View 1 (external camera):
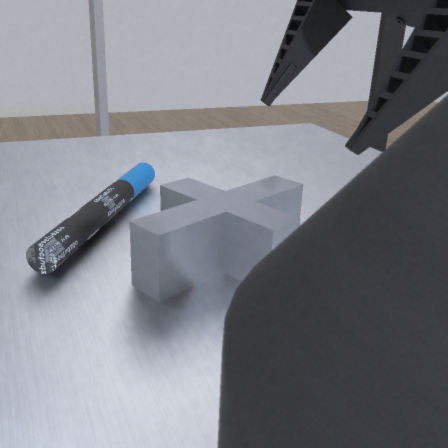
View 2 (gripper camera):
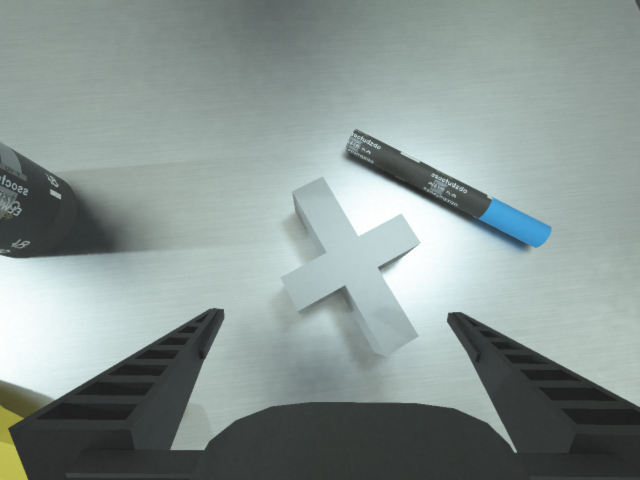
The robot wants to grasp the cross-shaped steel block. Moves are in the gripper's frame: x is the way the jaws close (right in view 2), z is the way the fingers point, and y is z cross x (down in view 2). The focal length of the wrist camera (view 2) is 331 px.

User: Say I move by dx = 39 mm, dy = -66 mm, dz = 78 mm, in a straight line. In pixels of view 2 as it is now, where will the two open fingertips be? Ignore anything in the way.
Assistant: [323, 135] and [483, 138]

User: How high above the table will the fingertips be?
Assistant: 48 mm

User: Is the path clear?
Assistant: Yes.

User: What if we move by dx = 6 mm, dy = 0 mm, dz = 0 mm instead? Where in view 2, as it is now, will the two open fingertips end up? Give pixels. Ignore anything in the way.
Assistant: [239, 313] and [461, 316]
